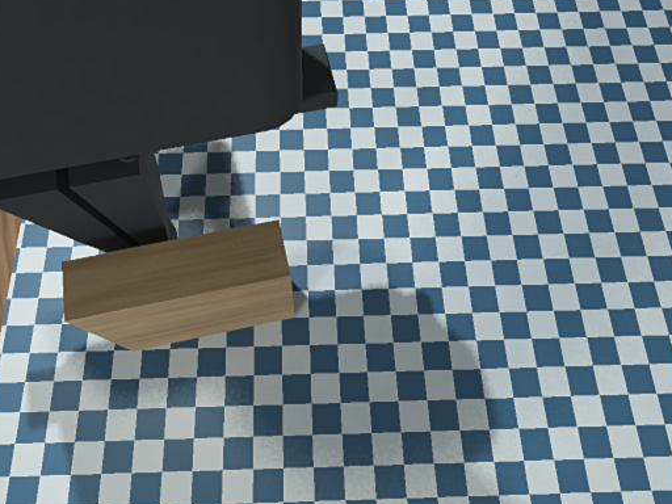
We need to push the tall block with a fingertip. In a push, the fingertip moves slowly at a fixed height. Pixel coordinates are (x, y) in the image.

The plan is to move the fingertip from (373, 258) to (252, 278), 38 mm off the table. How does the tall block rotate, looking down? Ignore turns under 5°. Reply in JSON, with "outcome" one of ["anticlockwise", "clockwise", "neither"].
{"outcome": "neither"}
